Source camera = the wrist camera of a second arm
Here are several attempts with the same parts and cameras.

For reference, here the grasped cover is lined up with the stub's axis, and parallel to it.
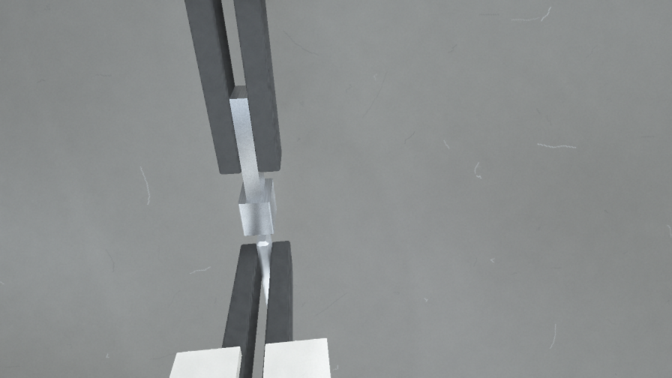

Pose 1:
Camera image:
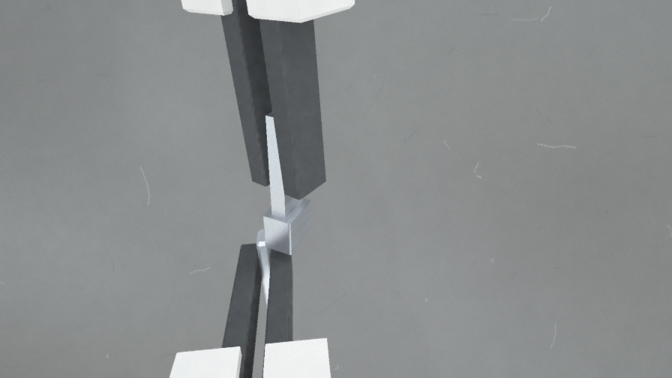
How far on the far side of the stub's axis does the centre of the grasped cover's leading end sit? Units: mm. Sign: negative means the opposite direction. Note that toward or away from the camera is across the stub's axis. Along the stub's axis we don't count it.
-7
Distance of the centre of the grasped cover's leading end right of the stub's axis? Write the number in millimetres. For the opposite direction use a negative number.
10
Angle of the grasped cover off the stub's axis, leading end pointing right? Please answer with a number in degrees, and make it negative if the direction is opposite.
-3
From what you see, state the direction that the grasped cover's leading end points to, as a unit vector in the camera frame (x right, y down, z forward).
[-0.03, 0.85, 0.53]
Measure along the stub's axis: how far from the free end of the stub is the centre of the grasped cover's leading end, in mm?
2 mm

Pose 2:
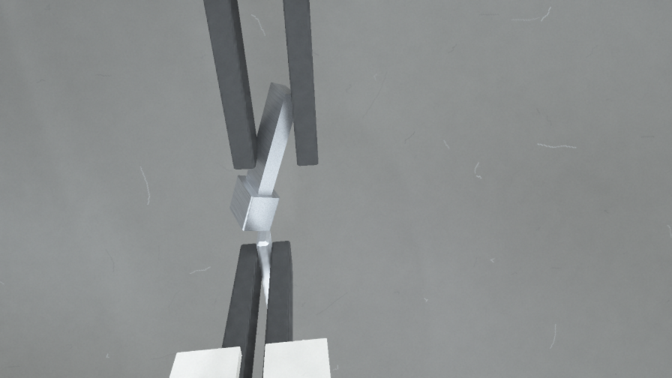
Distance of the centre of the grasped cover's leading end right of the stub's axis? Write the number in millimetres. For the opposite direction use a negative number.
-4
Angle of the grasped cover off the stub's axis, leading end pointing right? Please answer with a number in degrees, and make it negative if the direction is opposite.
-21
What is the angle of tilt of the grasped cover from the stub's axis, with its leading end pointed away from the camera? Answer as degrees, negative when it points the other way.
-4
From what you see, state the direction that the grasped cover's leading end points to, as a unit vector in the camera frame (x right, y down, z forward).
[-0.31, 0.87, 0.37]
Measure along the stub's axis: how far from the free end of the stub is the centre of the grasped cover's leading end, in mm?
8 mm

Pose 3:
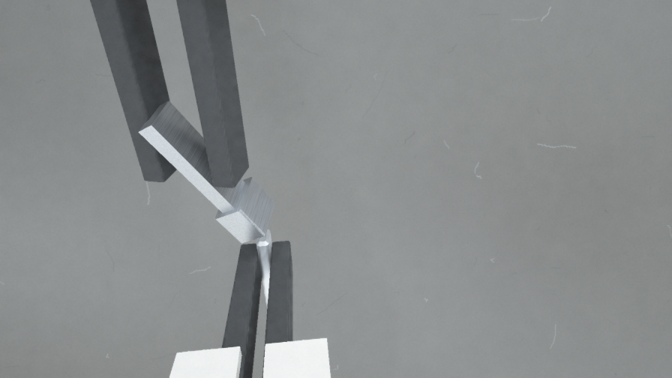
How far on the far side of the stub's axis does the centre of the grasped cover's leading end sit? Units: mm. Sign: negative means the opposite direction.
-6
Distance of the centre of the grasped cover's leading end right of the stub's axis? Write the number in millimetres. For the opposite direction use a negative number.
-1
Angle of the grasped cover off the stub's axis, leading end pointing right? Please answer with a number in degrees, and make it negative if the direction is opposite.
29
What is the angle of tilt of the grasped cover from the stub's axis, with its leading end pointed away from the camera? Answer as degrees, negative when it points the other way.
1
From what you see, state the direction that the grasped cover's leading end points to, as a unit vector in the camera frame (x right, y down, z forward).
[0.49, 0.66, 0.57]
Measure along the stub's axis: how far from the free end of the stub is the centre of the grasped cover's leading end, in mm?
11 mm

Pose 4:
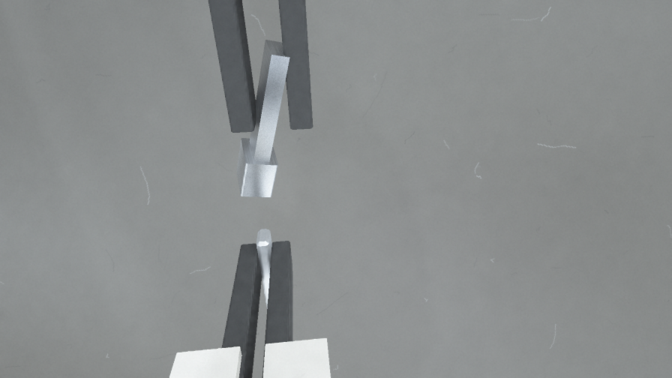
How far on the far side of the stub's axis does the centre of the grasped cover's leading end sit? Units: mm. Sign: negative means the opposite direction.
4
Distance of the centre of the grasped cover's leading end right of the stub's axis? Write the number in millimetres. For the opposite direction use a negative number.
-1
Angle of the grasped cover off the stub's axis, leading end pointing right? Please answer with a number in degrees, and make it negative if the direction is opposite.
-15
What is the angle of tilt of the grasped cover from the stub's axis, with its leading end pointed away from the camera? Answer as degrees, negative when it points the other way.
7
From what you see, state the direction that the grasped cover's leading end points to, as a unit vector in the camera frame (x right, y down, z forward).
[-0.25, 0.79, 0.56]
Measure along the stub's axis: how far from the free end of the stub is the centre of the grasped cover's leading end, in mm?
21 mm

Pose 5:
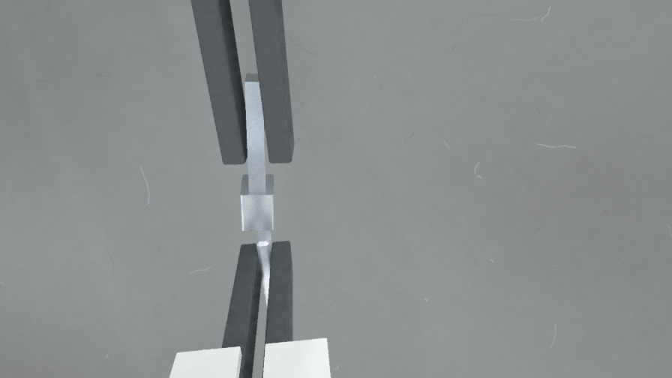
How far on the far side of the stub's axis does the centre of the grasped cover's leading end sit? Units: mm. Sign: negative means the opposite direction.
-5
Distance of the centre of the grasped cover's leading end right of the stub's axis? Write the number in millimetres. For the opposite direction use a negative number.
-1
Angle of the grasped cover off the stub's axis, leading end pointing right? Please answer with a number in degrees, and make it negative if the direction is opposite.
-6
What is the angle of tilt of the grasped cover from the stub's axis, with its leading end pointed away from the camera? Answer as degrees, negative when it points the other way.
-5
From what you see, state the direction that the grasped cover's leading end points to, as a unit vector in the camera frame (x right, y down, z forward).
[-0.06, 0.89, 0.44]
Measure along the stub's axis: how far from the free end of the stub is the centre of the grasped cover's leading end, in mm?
11 mm
